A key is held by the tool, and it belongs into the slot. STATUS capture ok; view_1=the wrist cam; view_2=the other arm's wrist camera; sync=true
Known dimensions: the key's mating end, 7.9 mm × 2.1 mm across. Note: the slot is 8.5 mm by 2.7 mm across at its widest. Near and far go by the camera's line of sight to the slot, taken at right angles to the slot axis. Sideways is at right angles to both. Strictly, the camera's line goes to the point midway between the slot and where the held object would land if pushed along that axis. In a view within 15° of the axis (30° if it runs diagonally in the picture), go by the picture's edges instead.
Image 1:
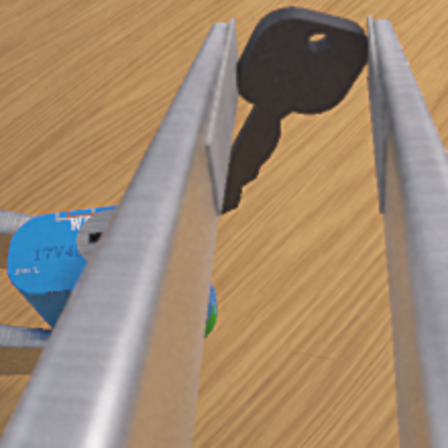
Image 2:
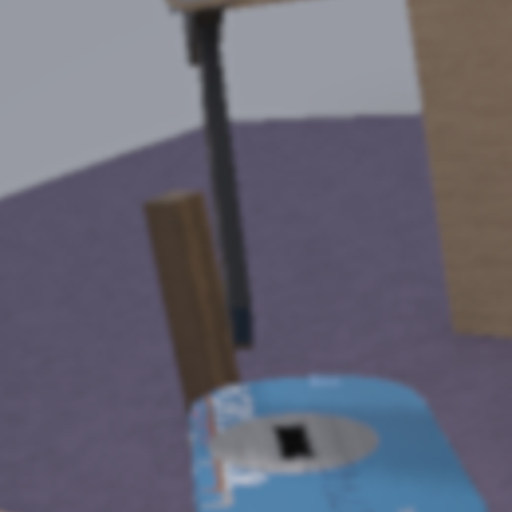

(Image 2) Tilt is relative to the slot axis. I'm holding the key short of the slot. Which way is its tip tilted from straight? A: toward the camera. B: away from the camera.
A
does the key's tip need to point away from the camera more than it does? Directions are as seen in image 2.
yes
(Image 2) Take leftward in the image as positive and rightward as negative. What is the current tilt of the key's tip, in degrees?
-5°
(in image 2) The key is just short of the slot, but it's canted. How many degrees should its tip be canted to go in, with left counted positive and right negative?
+5°
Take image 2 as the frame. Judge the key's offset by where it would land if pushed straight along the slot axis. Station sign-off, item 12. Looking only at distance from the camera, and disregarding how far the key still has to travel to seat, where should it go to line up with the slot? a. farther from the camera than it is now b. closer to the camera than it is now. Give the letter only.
b
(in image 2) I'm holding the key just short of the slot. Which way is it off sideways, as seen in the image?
Left.
